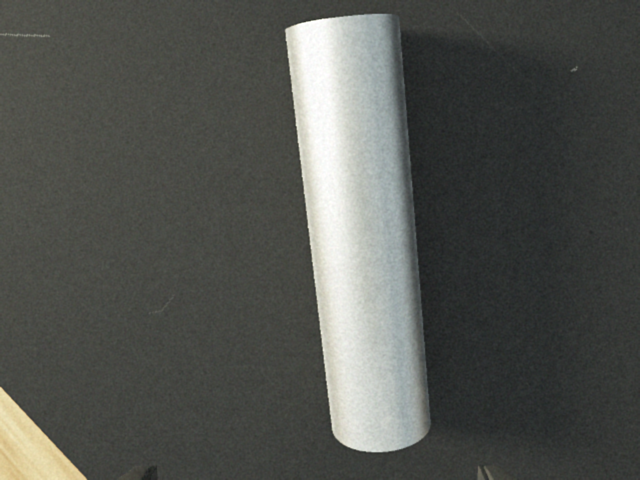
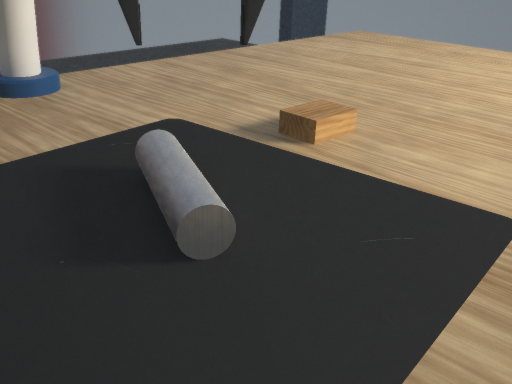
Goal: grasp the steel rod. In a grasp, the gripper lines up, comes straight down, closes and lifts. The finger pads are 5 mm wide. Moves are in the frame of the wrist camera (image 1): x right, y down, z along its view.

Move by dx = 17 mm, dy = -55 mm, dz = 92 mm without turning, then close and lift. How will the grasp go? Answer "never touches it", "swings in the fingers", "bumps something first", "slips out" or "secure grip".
secure grip

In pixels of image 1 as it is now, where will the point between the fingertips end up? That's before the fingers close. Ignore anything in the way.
(365, 228)

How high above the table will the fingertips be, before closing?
8 mm

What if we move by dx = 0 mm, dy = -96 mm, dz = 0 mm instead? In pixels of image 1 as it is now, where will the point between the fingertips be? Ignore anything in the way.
(317, 30)

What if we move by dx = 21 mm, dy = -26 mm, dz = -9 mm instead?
(422, 363)

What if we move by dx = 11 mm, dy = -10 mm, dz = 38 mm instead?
(356, 387)

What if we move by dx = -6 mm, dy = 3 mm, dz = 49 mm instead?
(299, 423)
